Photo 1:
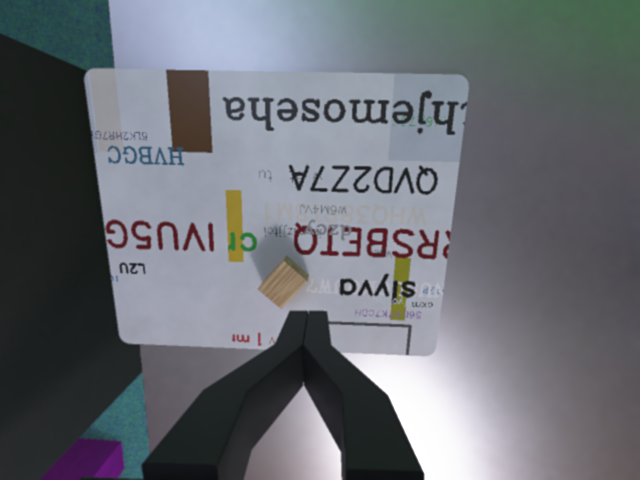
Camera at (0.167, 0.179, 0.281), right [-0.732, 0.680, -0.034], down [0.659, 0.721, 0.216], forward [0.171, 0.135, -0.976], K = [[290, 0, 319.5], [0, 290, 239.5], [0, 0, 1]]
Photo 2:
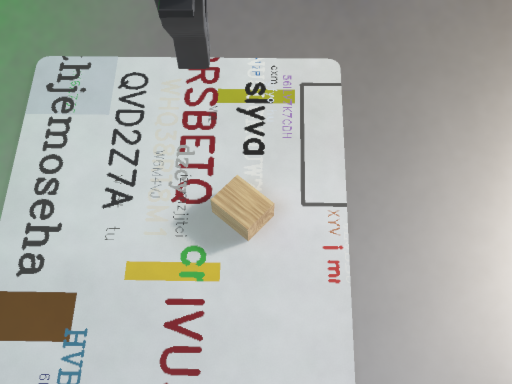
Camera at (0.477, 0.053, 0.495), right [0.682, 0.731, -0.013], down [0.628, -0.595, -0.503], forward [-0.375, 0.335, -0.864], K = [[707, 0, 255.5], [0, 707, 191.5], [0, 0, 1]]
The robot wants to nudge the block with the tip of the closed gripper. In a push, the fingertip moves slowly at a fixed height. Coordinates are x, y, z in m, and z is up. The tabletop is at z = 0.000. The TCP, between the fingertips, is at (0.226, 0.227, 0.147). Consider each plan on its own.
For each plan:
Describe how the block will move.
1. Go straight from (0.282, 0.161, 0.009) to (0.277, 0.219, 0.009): It slides, and turns counterclockwise by about 40° (seen from above).
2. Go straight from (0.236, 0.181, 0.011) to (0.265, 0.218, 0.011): It slides, and turns clockwise by about 15° (seen from above).
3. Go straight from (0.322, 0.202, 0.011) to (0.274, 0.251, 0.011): It slides, and turns counterclockwise by about 35° (seen from above).
